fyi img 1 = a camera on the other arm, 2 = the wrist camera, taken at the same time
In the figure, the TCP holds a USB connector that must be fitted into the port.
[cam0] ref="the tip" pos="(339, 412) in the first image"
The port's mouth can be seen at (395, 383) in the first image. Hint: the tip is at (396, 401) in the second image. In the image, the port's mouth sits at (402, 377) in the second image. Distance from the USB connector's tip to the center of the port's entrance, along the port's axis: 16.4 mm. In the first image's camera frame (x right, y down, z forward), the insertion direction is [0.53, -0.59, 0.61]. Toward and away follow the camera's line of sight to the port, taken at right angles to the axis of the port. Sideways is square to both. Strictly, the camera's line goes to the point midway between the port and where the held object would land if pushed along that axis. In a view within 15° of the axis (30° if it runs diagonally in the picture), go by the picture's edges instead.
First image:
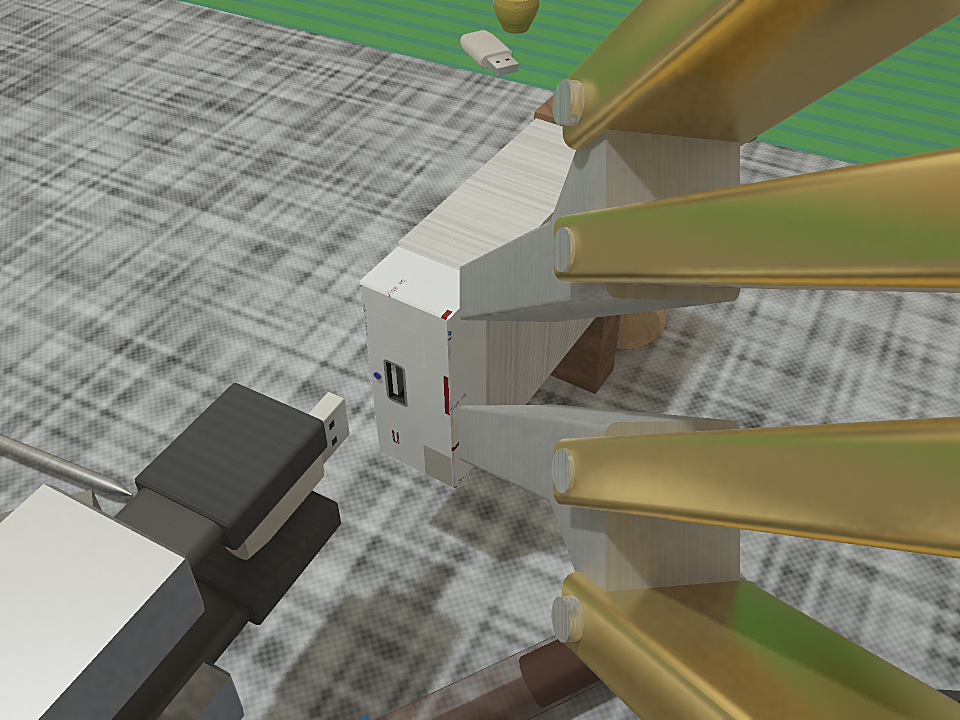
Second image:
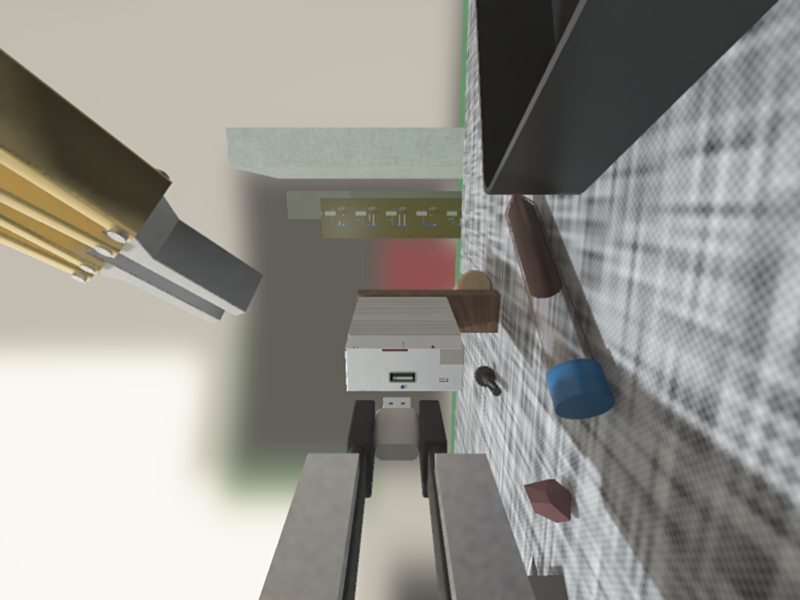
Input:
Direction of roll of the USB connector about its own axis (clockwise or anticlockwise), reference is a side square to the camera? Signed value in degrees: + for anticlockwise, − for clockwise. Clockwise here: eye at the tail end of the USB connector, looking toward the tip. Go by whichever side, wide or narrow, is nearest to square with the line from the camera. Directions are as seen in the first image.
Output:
32
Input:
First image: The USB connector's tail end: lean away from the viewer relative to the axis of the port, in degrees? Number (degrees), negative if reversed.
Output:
-2
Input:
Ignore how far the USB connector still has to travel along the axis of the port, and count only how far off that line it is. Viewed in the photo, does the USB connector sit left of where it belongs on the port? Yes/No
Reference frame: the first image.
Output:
Yes
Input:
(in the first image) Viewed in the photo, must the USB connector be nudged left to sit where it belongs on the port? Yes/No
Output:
No
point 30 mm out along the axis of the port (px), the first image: (315, 467)
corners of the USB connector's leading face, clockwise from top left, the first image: (328, 390), (345, 397), (350, 434), (334, 427)
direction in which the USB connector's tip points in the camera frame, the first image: [0.48, -0.61, 0.63]
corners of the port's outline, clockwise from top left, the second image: (390, 372), (415, 372), (415, 381), (390, 381)
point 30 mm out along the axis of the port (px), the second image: (403, 411)
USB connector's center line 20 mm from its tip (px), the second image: (396, 425)
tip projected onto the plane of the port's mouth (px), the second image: (396, 383)
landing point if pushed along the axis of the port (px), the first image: (382, 369)
